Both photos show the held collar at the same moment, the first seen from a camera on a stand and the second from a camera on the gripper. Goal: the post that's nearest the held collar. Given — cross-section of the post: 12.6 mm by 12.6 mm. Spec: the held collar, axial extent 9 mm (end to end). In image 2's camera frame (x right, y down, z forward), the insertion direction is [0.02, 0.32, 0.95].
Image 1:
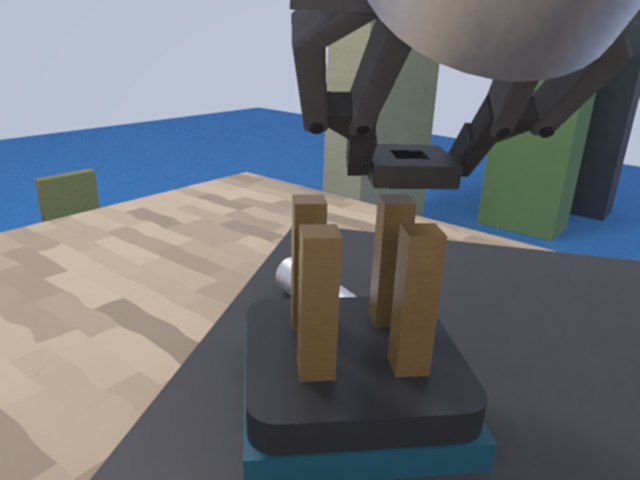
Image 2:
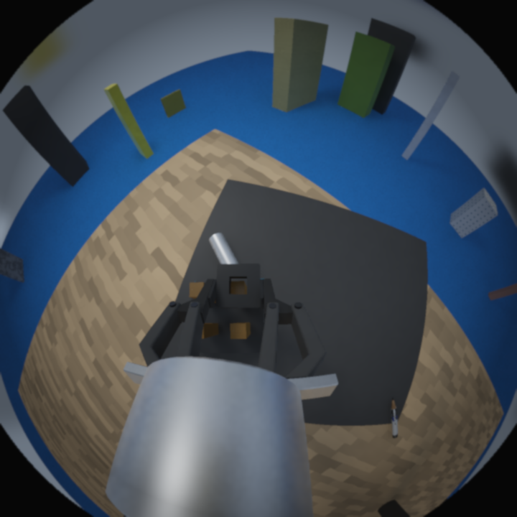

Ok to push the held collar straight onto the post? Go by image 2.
No. Swing the held collar's rear end 2° toward the top of the picture, pivoting on its bottom. Roll it 2° anticlockwise, as seen from its rear end. Shift the held collar 3.2 mm to the left. Then slide it straight on.
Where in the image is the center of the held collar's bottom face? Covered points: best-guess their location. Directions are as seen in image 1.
(407, 176)
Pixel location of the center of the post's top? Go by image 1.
(396, 198)
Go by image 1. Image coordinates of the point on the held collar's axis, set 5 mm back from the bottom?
(408, 163)
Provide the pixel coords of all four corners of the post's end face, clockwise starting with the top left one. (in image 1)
(377, 194), (407, 193), (416, 203), (385, 203)
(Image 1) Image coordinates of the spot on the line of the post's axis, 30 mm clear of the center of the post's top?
(403, 122)
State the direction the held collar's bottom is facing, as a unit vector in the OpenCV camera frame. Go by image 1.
[-0.04, 0.91, 0.40]
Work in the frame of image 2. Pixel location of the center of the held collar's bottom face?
(239, 286)
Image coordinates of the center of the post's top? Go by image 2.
(236, 288)
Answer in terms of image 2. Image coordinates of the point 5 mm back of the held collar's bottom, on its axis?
(238, 285)
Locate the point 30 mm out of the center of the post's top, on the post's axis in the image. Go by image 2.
(231, 281)
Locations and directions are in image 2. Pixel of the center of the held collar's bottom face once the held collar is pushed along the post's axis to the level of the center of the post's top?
(240, 288)
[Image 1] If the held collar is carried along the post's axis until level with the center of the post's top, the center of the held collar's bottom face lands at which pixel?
(404, 198)
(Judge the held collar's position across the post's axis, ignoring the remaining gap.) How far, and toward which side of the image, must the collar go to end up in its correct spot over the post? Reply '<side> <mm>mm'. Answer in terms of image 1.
left 3.2mm
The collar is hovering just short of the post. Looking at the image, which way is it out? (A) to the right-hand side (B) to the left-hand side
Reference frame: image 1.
A
